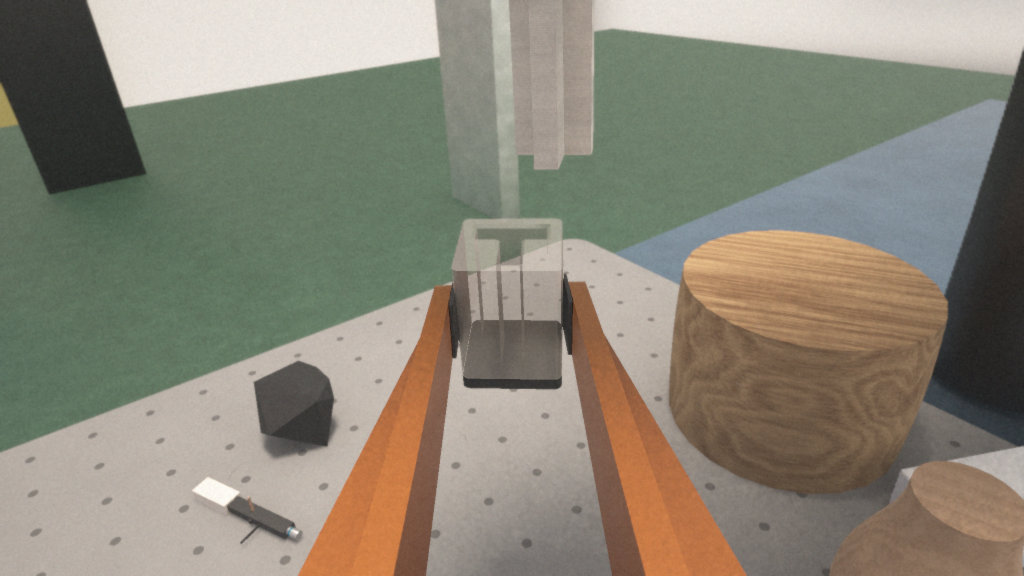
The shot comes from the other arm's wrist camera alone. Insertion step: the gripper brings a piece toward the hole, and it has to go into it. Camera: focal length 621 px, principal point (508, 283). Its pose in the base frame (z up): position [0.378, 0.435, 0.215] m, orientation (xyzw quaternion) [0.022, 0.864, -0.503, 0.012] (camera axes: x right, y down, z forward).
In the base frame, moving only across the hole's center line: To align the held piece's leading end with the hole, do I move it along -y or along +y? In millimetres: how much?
+y, 5.6 mm
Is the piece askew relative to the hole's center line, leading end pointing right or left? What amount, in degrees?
Right, 1 deg
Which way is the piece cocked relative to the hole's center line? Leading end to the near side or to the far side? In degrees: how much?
Near side, 6 deg
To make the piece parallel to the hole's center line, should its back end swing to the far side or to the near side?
Near side
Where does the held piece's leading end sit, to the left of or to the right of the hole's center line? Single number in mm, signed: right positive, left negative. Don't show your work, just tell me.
11.3
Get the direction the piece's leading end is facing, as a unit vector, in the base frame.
[-0.01, 0.04, -1.00]
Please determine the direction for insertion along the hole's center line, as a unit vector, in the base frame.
[0.00, -0.06, -1.00]
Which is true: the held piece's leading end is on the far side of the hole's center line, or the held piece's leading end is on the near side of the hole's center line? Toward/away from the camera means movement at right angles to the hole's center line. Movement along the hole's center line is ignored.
Far side
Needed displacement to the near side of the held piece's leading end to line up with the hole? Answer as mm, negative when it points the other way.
6.1
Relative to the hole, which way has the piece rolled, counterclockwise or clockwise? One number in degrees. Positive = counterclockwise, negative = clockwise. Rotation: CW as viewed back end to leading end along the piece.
-8
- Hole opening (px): (509, 242)
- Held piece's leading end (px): (551, 158)
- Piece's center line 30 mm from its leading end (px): (548, 31)
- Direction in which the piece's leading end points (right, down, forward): [0.05, 0.89, 0.46]
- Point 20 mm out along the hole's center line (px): (507, 172)
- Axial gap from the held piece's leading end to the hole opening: 21.0 mm
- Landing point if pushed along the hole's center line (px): (551, 230)
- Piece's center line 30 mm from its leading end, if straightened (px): (551, 33)
